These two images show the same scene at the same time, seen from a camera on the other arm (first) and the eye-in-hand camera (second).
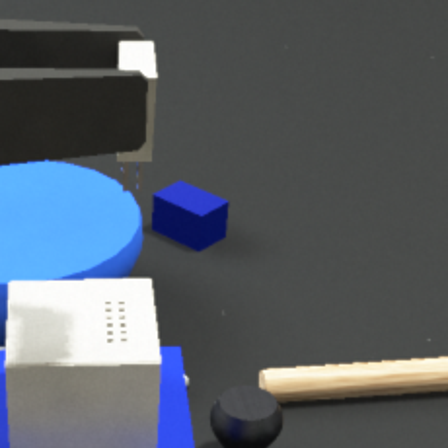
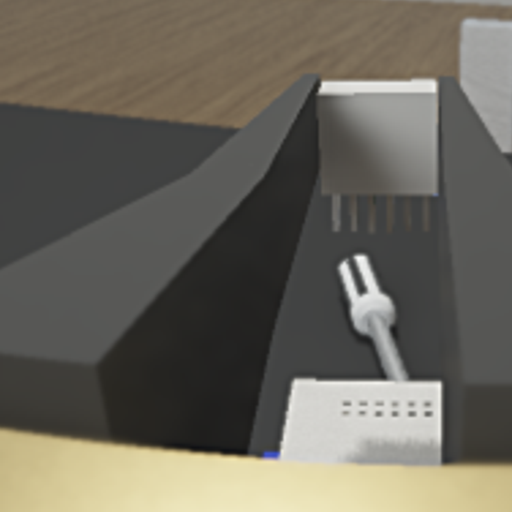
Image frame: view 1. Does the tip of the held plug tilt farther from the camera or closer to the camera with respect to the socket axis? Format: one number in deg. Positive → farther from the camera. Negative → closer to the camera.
-2

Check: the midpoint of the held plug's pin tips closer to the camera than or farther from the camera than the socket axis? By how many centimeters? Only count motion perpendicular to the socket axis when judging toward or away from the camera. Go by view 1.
farther, 0.1 cm
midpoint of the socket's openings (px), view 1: [116, 320]
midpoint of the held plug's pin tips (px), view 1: [131, 174]
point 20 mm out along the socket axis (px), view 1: [117, 255]
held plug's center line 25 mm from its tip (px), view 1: [136, 74]
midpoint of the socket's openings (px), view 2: [387, 408]
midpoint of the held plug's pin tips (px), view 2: [381, 227]
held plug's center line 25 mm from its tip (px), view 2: [378, 105]
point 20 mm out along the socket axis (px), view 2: [386, 331]
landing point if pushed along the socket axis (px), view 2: [382, 399]
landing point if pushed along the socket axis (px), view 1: [127, 318]
